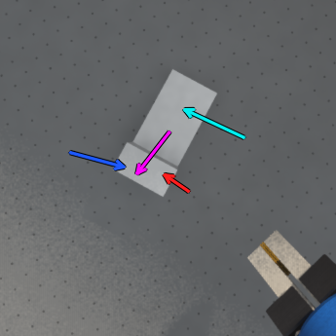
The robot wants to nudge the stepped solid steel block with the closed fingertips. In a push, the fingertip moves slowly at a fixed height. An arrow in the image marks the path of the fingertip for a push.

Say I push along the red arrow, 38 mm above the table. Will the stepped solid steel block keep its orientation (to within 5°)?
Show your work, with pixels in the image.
The push goes from (188, 191) to (164, 175).
In the image, it goes mostly left.
The center of mass is at (159, 146).
The push's line passes below the center of mass.
Pushing left, below the center of mass, turns it clockwise.
Answer: No.
